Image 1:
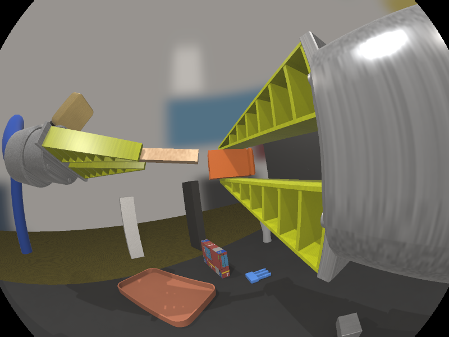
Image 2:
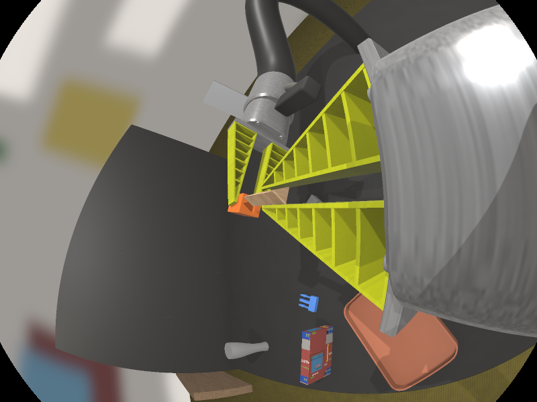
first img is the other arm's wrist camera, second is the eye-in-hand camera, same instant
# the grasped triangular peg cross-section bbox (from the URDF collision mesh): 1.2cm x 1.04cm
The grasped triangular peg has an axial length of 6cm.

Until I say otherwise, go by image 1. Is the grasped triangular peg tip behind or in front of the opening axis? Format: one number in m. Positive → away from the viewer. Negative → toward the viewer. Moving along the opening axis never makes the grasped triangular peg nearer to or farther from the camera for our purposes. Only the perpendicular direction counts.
-0.004
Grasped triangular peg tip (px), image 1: [198, 158]
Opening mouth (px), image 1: [208, 166]
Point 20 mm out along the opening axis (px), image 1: [183, 168]
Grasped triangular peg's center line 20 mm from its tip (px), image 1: [172, 157]
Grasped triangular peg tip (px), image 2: [250, 198]
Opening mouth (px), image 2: [251, 205]
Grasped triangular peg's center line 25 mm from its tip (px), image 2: [261, 197]
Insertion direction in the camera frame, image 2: [-0.51, 0.02, 0.86]
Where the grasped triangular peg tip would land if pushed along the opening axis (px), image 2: [247, 199]
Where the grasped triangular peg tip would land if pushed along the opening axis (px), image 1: [208, 157]
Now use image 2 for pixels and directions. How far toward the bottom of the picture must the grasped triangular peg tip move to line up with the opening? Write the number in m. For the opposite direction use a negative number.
0.006
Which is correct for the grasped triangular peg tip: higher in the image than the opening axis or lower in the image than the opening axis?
Higher
